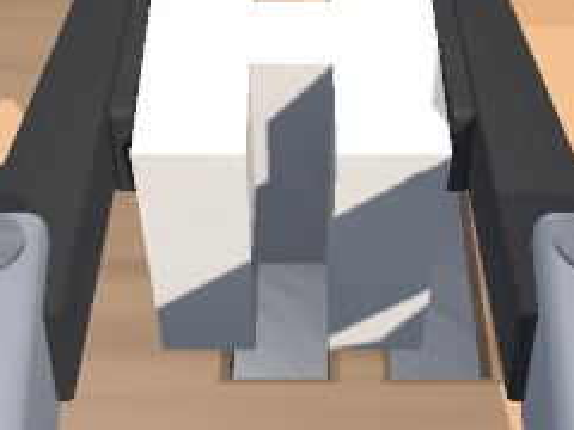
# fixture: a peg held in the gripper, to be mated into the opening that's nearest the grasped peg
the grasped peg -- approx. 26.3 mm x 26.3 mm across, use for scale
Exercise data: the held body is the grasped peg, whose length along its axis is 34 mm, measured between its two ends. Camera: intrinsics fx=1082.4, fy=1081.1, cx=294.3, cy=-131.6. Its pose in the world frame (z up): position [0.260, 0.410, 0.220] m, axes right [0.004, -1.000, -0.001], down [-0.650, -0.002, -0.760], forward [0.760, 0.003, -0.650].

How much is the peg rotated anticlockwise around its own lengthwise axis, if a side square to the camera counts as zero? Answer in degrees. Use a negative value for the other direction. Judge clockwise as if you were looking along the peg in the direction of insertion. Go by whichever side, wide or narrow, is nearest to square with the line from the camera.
0
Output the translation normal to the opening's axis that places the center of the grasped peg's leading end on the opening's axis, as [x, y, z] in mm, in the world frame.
[-0.5, -7.2, 0.0]
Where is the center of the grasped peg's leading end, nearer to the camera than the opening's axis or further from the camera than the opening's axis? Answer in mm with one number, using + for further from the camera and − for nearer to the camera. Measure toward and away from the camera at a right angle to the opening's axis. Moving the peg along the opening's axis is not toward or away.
0.2
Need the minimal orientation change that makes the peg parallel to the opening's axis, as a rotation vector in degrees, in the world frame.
[0, 0, 0]
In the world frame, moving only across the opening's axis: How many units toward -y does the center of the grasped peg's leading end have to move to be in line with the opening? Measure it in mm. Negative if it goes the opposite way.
7.2
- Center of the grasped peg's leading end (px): (292, 233)
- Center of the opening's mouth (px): (356, 252)
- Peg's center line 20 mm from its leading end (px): (291, 124)
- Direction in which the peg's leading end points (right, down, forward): [0.00, 0.76, 0.65]
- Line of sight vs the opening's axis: 30°
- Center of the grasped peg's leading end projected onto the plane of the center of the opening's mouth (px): (292, 248)
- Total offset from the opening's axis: 7.2 mm
